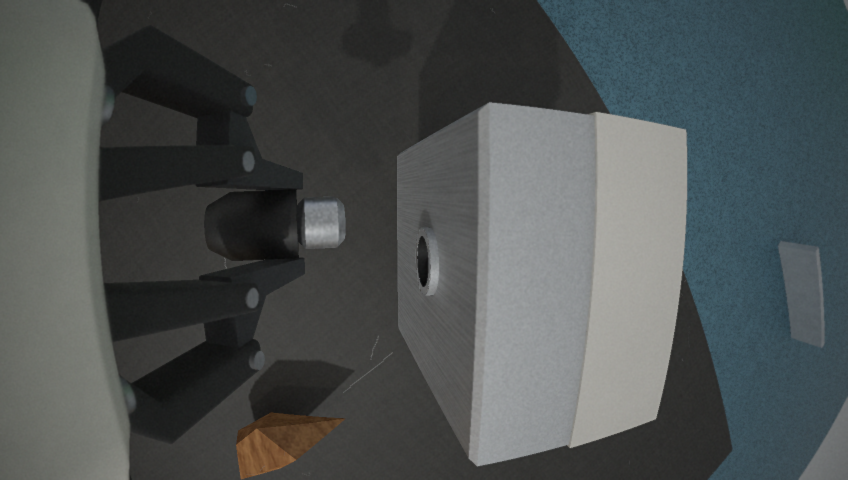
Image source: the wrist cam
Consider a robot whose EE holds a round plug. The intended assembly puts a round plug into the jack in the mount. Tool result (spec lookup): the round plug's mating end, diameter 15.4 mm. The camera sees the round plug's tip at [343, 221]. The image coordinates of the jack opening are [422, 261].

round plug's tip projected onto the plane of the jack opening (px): [419, 220]
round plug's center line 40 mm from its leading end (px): [212, 227]
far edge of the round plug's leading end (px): [341, 222]
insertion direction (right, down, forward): [0.97, -0.03, 0.23]
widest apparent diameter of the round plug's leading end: 36 px
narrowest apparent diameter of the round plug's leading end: 4 px
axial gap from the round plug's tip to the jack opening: 23.6 mm
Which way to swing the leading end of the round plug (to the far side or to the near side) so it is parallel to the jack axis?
near side
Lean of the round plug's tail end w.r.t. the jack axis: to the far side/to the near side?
near side
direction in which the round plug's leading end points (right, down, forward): [0.95, -0.05, 0.30]
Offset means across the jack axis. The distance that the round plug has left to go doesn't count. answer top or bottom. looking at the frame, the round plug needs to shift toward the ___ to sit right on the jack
bottom
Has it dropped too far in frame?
No
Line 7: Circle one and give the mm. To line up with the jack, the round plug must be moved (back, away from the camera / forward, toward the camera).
Forward, toward the camera, 2.4 mm
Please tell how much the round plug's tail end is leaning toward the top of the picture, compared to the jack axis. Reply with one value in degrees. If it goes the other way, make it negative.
-1
